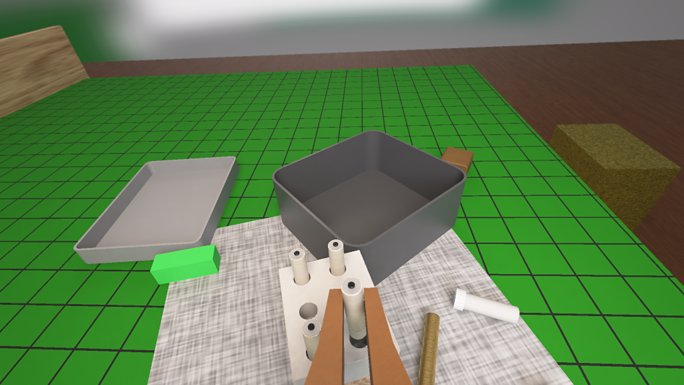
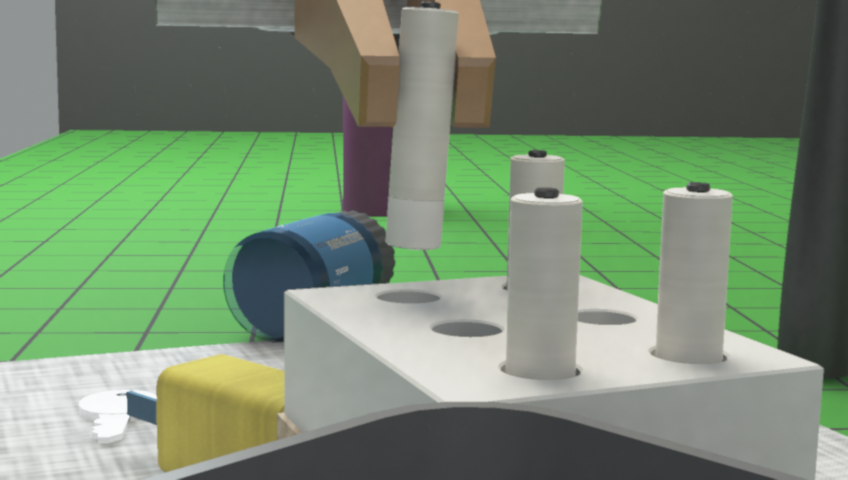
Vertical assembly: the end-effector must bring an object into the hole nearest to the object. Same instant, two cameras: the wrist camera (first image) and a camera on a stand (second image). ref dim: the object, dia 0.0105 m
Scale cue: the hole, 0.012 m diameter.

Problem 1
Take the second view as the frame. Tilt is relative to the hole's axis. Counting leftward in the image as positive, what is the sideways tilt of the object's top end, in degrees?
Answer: -3°
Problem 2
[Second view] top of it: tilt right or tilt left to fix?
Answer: left
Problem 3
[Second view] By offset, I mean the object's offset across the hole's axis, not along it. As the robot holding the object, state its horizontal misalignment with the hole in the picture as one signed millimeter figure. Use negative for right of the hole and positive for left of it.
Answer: -1 mm
